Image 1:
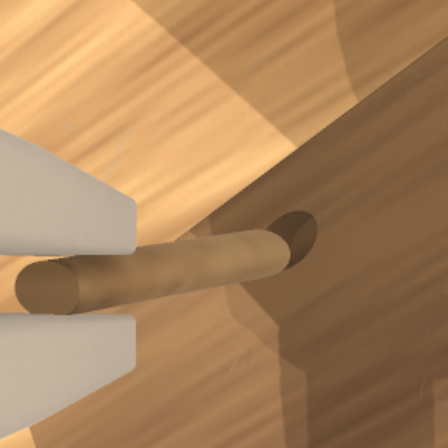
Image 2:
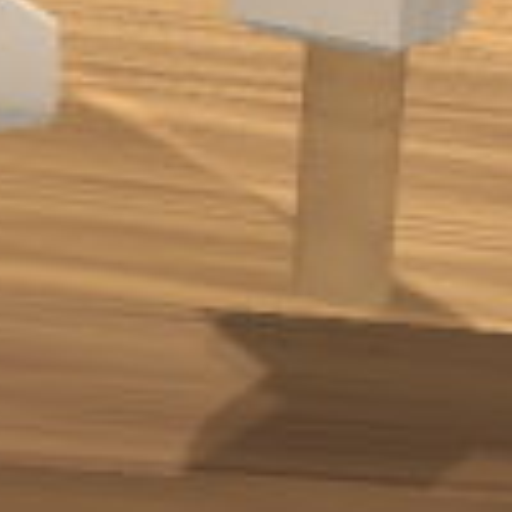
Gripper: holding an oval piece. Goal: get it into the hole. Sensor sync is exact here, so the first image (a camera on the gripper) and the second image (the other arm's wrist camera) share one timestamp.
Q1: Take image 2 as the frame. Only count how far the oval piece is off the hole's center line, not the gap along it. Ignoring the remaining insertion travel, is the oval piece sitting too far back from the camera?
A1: No.
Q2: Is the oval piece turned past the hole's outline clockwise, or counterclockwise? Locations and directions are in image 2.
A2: clockwise
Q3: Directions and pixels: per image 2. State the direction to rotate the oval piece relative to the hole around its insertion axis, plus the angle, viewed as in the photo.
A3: counterclockwise, 27°
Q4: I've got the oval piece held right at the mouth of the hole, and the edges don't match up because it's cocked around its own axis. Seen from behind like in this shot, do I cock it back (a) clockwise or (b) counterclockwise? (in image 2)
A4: b
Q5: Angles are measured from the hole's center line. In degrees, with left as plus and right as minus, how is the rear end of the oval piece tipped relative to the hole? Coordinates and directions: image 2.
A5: +2°
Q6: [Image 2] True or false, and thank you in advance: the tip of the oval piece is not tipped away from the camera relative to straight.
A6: False
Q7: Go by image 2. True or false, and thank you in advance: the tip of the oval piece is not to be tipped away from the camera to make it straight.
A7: True
